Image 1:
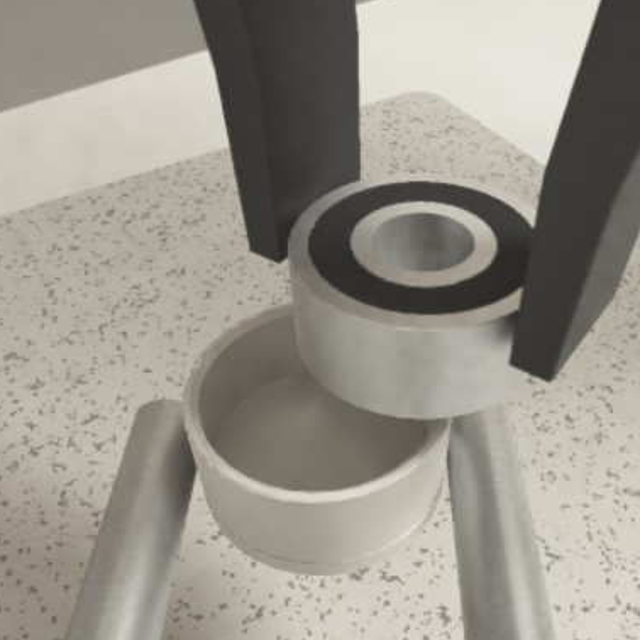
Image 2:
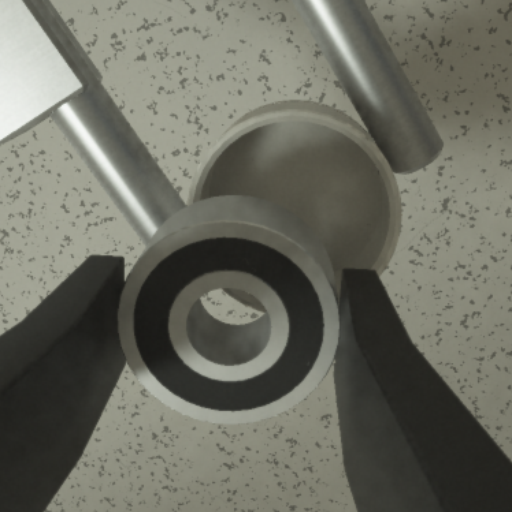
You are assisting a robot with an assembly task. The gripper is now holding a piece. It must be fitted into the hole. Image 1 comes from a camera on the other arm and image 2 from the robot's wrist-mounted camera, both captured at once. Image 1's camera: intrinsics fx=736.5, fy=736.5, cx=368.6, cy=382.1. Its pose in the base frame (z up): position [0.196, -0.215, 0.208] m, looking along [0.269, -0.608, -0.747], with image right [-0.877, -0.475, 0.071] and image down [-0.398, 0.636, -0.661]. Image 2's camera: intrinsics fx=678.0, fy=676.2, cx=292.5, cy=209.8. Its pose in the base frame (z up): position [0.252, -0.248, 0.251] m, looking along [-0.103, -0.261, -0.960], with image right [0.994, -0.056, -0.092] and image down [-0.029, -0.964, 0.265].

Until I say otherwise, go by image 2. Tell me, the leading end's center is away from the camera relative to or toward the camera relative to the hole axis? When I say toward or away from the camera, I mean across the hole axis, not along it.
away

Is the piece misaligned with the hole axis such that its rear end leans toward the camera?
no

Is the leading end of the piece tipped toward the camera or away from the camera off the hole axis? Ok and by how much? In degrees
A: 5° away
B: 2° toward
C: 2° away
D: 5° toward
B
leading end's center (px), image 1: [418, 328]
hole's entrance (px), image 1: [318, 387]
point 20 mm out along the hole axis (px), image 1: [311, 298]
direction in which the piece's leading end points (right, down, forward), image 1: [0.00, 0.70, 0.71]
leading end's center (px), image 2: [236, 290]
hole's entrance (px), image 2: [293, 217]
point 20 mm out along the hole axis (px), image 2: [291, 245]
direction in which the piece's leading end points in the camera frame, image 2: [0.00, -0.28, 0.96]
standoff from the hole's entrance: 9.0 mm
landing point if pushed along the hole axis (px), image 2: [240, 275]
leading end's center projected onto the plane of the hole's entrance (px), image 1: [415, 365]

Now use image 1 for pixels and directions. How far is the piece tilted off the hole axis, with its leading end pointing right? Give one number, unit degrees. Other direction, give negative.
0

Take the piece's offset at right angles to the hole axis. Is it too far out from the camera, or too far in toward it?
Too far out from the camera, 5.1 mm.

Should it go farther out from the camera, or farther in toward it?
Farther in toward the camera, 5.1 mm.
